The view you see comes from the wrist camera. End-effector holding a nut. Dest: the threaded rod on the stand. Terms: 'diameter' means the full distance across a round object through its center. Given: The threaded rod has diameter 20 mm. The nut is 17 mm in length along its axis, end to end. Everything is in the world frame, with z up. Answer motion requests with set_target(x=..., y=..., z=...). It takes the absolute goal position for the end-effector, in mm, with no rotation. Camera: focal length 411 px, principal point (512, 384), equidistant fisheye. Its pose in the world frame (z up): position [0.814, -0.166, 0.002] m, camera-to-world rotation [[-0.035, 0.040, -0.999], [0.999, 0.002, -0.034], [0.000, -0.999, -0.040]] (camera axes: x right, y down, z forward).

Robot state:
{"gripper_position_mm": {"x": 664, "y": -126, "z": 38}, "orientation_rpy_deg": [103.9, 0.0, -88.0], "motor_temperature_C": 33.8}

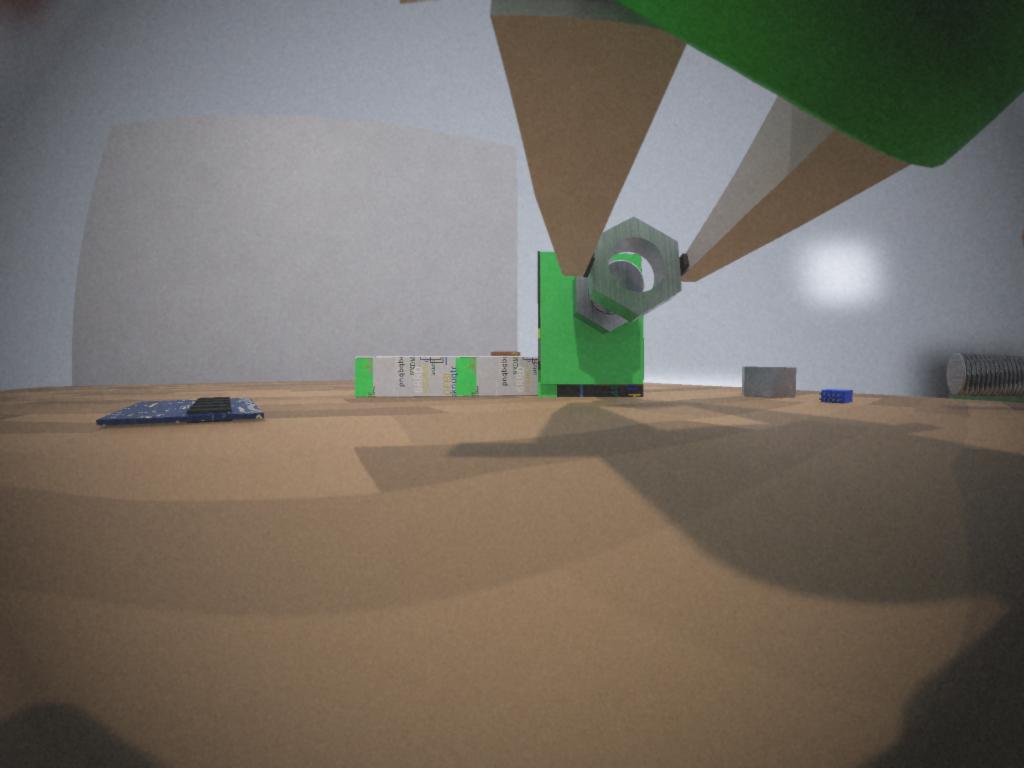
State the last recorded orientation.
[103.9, 0.0, -88.0]
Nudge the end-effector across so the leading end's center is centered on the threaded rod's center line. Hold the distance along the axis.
set_target(x=664, y=-126, z=38)
